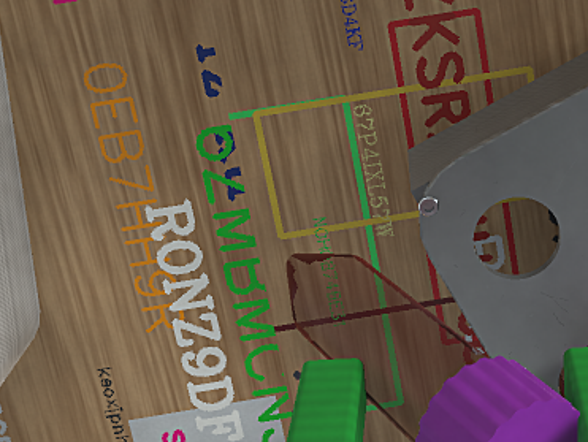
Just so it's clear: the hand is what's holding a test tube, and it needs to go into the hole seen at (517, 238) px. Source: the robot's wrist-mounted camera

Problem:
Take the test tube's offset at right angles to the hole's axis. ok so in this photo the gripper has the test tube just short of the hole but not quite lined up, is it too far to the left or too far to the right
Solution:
too far to the left
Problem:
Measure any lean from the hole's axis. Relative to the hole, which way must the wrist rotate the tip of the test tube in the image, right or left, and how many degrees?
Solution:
Right, 31 degrees
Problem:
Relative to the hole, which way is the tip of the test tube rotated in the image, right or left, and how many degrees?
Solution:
Left, 31 degrees
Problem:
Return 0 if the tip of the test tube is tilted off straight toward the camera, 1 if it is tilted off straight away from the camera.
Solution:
0
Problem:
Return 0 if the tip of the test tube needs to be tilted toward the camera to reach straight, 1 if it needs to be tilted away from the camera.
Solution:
1
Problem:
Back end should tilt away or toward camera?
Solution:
toward
